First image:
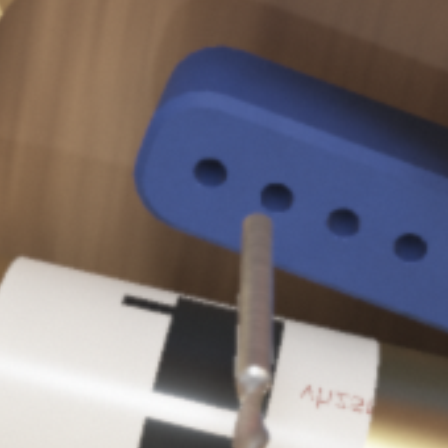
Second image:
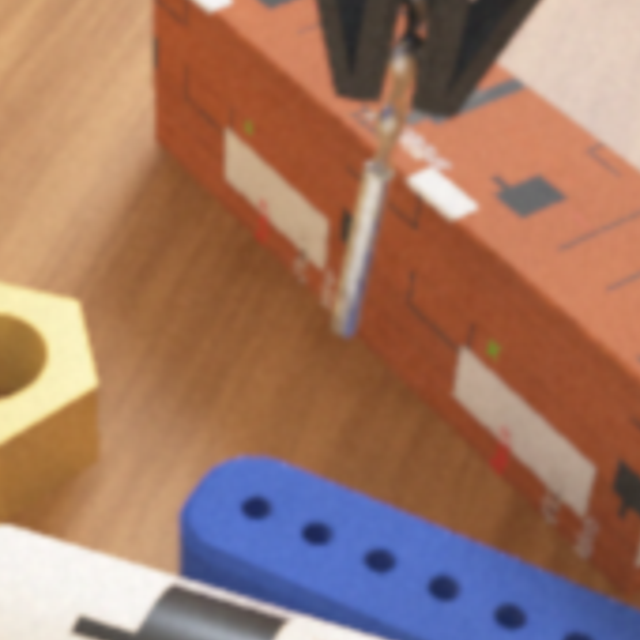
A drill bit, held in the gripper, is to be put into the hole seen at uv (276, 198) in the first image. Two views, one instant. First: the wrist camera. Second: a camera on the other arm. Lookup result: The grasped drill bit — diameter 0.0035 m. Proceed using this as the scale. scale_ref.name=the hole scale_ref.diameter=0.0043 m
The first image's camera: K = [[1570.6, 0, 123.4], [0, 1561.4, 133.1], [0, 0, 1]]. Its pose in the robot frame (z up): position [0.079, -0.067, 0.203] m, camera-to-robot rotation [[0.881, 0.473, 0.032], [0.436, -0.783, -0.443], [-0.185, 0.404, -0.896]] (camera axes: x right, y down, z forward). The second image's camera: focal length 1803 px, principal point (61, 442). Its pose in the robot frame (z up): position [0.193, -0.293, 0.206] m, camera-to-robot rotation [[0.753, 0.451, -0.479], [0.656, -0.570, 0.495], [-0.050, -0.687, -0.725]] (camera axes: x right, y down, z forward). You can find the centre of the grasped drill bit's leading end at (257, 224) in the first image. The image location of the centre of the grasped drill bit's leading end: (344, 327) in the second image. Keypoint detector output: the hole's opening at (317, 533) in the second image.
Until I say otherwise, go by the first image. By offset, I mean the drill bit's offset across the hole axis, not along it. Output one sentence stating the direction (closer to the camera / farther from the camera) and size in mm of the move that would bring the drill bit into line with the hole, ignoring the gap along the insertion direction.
Move it 11 mm farther from the camera.
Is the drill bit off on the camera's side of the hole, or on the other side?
the camera's side
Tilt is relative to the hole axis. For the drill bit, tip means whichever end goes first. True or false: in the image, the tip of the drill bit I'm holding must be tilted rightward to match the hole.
True
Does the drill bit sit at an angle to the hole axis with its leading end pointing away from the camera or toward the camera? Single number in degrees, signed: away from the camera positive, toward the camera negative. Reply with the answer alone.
-4
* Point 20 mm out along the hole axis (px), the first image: (260, 271)
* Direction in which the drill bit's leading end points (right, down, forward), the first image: [0.09, -0.49, 0.86]
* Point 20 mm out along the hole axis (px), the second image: (325, 432)
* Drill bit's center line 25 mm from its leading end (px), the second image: (375, 189)
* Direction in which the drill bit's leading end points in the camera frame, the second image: [-0.02, 0.60, 0.80]
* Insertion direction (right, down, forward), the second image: [0.05, 0.69, 0.73]
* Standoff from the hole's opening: 28 mm
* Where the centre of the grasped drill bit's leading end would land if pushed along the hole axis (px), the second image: (331, 477)
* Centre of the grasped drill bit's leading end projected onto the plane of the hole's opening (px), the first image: (281, 124)
